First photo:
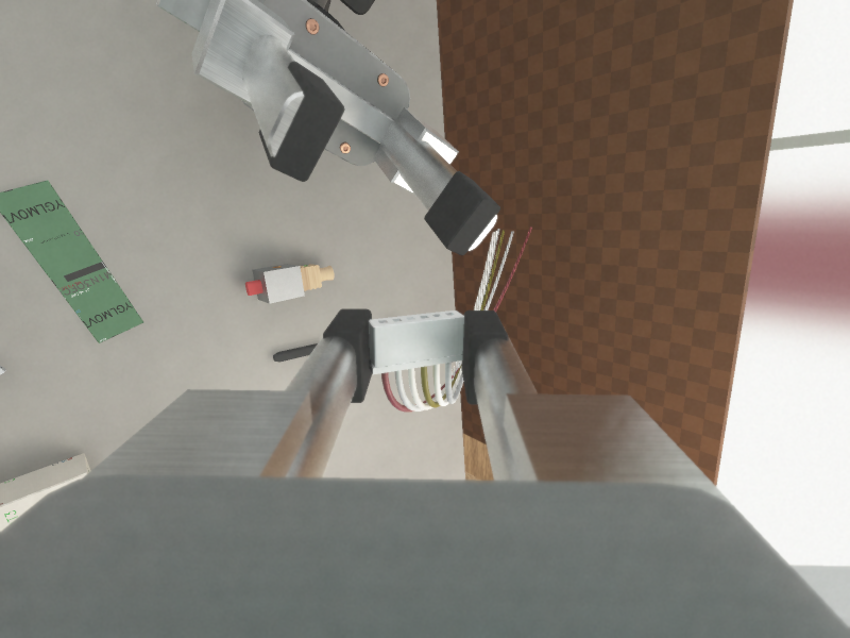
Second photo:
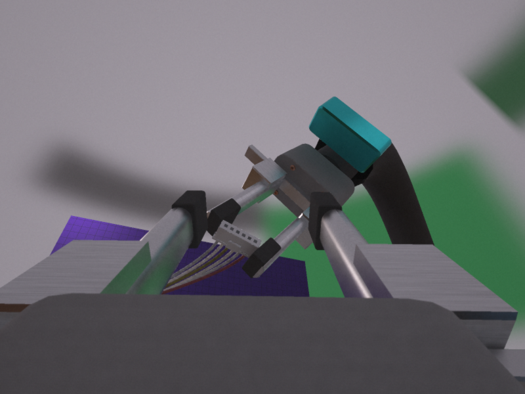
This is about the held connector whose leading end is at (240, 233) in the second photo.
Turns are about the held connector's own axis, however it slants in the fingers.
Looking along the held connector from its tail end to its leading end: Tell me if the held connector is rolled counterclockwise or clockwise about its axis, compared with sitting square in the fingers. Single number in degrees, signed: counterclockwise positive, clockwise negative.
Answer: -22.2
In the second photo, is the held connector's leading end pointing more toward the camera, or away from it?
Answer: Toward
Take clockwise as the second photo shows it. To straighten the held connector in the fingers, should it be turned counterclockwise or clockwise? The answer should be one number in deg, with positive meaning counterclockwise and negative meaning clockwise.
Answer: -22.2
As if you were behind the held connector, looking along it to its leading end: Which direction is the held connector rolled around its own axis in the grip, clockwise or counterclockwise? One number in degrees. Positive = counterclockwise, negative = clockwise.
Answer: -22.2
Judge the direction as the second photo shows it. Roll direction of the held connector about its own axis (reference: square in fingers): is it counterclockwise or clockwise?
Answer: Counterclockwise
